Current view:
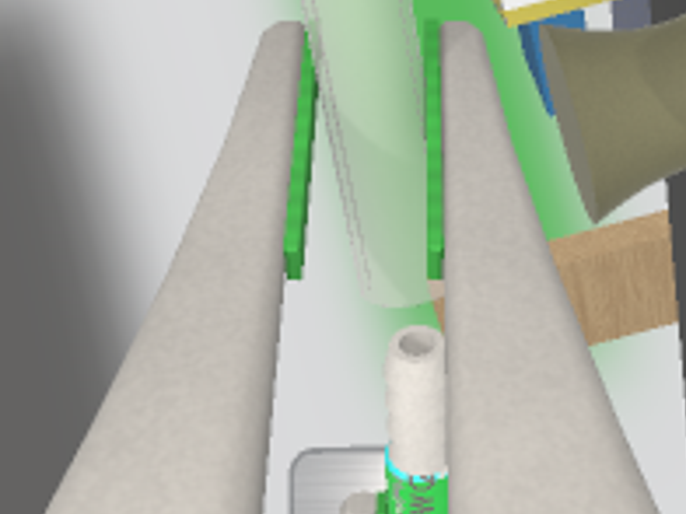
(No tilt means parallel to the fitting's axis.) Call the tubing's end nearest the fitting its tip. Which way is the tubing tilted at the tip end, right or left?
Right

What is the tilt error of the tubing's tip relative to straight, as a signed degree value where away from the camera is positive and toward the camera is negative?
-11°

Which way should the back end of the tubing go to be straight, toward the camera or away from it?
Toward the camera, by 11°.

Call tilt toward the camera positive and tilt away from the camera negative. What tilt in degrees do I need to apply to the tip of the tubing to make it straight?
-11°

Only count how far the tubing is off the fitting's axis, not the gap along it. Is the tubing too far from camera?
No

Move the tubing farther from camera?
Yes

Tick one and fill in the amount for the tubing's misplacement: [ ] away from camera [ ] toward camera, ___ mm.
Toward camera, 2.9 mm
